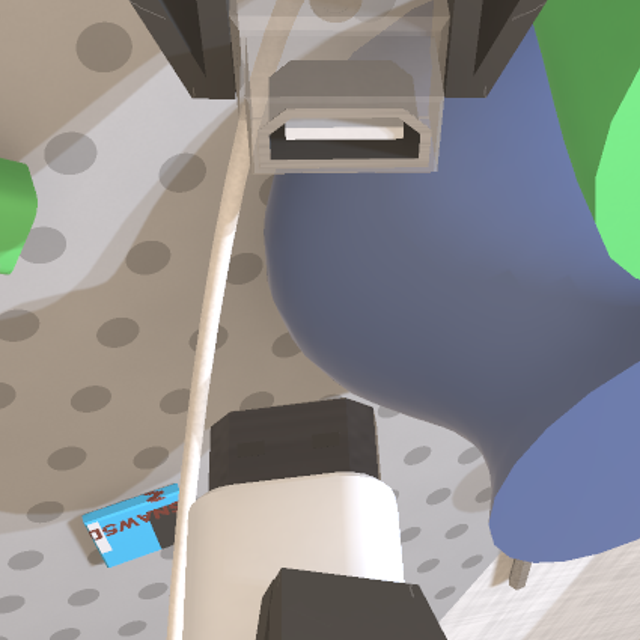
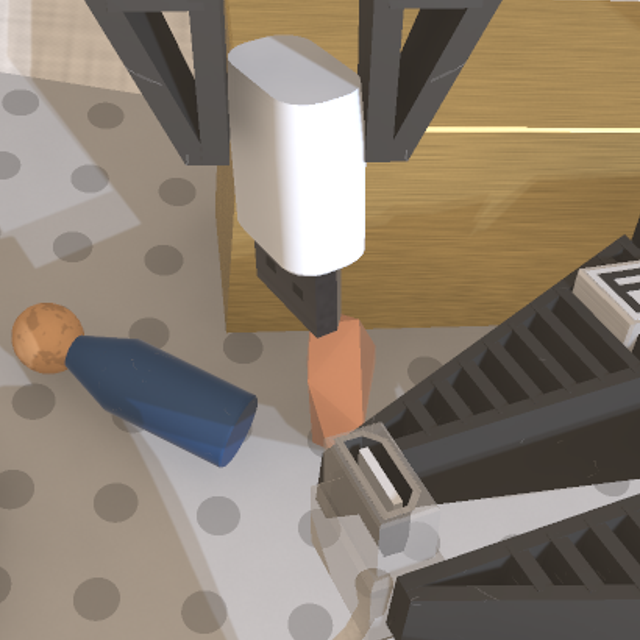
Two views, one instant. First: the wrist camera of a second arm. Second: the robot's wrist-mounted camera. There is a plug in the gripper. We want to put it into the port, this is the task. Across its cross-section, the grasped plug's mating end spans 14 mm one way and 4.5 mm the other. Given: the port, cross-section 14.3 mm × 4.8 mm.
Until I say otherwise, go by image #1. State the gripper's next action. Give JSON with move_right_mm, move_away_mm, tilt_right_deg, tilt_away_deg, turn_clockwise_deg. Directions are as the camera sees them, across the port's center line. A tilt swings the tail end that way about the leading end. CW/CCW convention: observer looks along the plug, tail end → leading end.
{"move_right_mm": 5.7, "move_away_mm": -8.5, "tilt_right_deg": 0, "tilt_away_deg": -1, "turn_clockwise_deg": 8}
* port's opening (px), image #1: (345, 138)
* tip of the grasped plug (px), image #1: (292, 417)
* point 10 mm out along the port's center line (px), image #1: (350, 210)
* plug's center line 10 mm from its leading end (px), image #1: (294, 519)
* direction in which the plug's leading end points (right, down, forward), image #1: [-0.08, -0.82, 0.57]
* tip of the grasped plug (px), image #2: (302, 301)
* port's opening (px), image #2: (380, 470)
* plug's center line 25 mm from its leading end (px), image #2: (294, 98)
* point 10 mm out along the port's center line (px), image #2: (383, 415)
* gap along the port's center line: 26 mm
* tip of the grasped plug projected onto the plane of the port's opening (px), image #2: (305, 461)
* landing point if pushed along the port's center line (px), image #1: (289, 209)
